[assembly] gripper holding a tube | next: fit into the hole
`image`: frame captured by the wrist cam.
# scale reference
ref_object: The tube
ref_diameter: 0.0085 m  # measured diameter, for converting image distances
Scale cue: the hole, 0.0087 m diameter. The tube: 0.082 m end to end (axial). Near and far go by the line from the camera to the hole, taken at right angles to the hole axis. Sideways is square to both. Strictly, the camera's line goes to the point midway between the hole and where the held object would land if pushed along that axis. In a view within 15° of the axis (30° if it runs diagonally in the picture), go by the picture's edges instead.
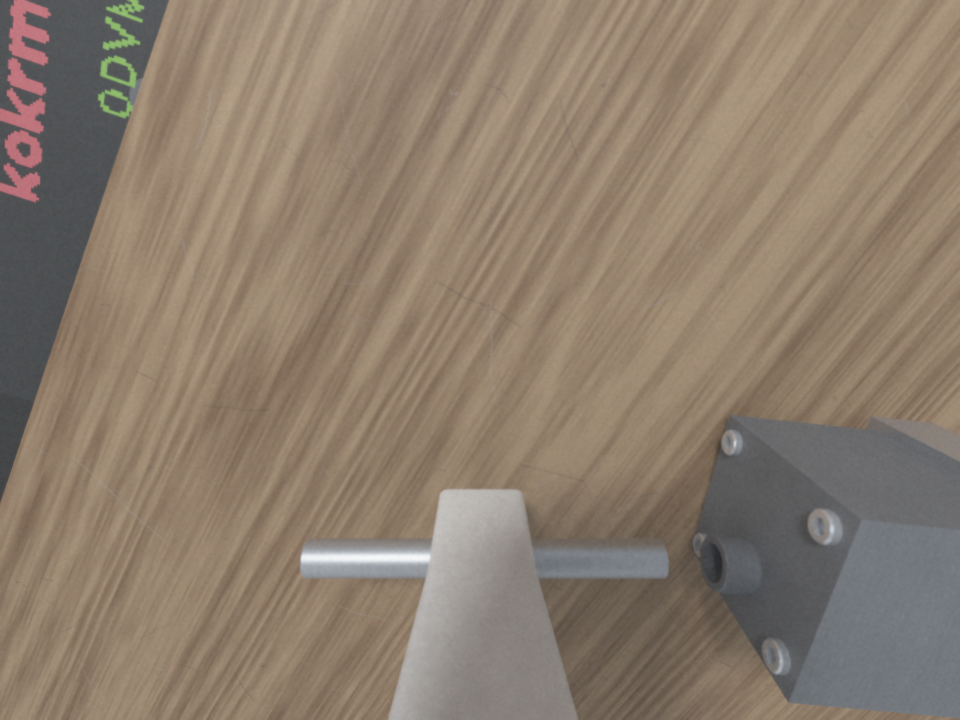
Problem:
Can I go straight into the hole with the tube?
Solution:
No. Swing the tube's rear end 5.3° toward the top of the picture and 3.8° to the near side, pivoting on its tip. Shift the tube 0.6 mm to the far side. Then guide it straight in.
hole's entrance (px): [712, 562]
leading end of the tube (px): [661, 558]
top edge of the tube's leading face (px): [658, 538]
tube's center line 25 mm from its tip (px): [553, 558]
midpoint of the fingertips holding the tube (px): [481, 540]
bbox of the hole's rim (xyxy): [703, 542, 722, 583]
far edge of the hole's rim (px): [703, 561]
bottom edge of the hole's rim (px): [713, 583]
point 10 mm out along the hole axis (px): [670, 558]
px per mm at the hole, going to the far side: 2.2
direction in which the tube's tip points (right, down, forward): [1.00, 0.00, 0.00]
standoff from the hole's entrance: 12.4 mm
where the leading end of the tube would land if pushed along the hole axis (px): [713, 563]
